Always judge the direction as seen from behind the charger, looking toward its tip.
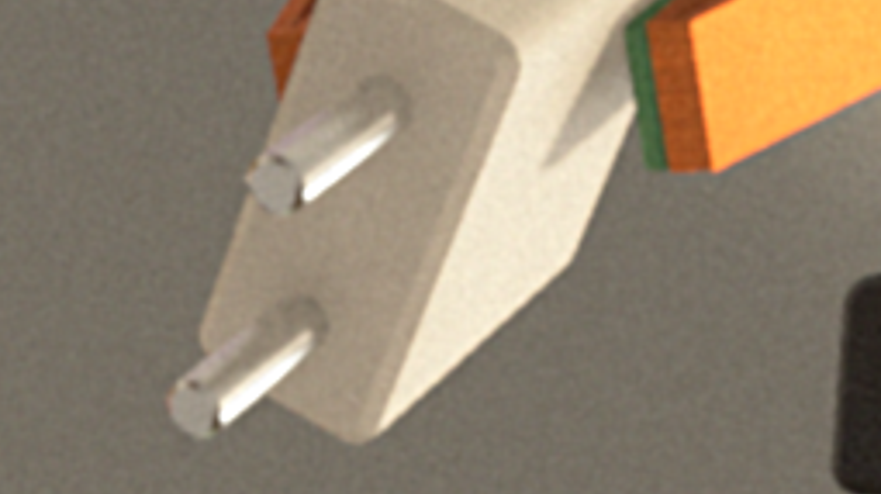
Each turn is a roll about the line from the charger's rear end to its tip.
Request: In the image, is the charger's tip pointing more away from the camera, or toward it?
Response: toward
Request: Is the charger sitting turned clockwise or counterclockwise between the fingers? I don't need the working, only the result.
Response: counterclockwise
